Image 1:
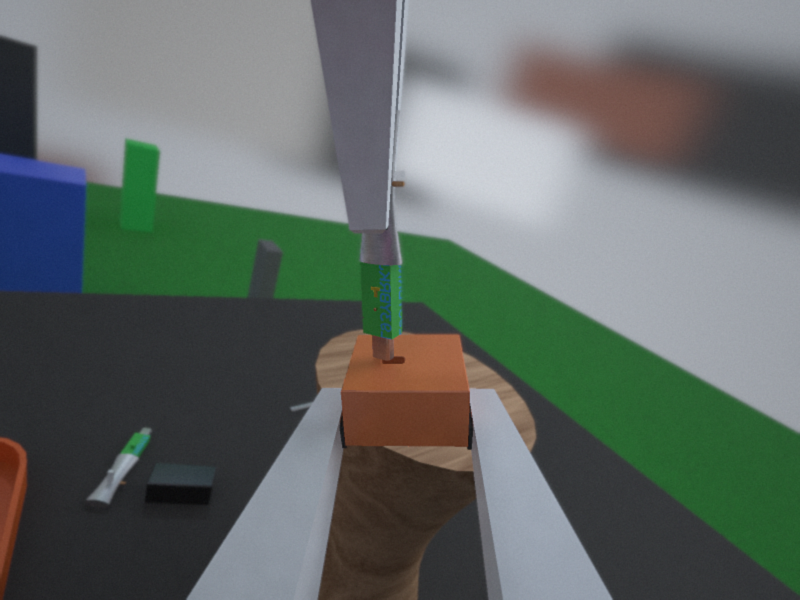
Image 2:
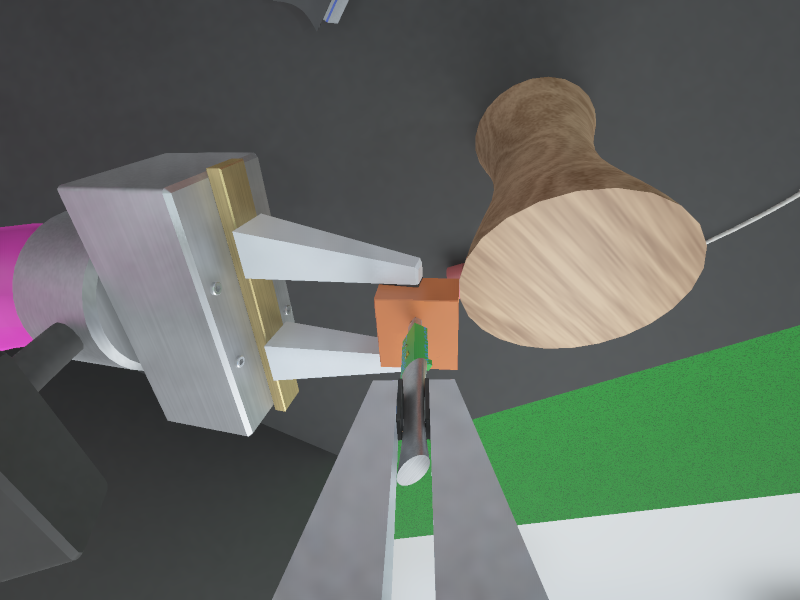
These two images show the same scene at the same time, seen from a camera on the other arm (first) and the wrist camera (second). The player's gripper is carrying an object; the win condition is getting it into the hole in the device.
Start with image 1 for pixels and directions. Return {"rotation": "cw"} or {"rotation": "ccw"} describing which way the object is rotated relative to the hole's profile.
{"rotation": "cw"}
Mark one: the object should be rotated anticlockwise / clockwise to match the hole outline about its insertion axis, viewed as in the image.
anticlockwise
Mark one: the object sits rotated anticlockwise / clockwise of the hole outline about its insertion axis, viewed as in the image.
clockwise
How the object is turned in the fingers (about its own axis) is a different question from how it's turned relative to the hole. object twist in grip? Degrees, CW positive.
+30°
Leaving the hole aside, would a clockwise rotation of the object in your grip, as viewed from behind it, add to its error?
Yes
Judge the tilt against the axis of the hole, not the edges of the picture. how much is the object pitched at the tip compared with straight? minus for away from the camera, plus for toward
+5°
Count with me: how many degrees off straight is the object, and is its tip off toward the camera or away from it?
5 degrees, toward the camera.
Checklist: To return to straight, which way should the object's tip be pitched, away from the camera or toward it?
The tip should be pitched 5° away from the camera.
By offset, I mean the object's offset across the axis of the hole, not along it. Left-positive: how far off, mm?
2.5 mm
